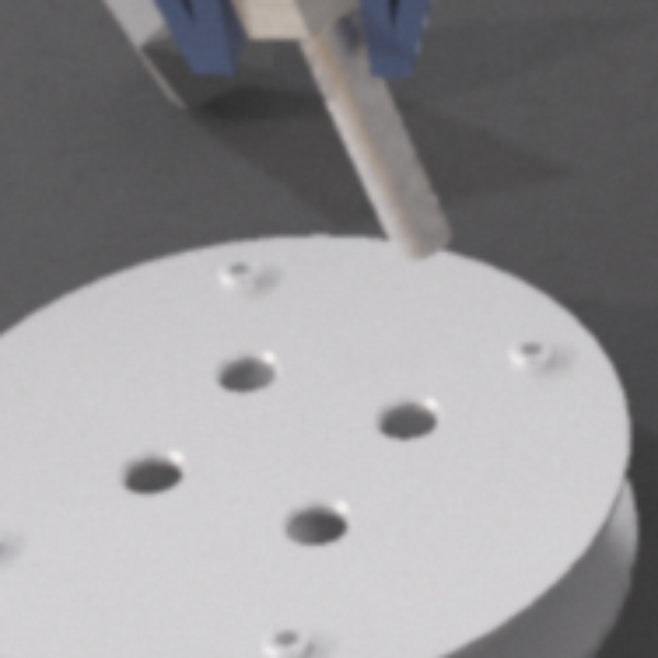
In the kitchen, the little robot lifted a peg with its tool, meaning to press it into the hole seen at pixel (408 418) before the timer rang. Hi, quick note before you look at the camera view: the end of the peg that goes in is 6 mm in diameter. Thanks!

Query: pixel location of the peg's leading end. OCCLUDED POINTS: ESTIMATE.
[424, 243]
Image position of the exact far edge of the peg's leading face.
[422, 228]
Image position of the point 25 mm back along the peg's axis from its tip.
[334, 45]
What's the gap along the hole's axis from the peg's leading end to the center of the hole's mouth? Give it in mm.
35 mm
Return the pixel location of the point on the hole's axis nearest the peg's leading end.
[375, 164]
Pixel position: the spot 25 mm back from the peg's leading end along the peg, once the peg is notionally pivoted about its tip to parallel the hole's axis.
[399, 38]
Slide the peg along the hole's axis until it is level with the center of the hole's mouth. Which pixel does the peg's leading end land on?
[455, 501]
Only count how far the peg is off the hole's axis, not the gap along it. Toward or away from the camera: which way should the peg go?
Away from the camera
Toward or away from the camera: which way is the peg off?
Toward the camera
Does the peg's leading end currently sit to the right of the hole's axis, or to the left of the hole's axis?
Right
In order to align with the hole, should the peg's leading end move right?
No
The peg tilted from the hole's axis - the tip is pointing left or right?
Right
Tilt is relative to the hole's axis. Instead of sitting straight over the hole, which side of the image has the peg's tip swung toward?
Right
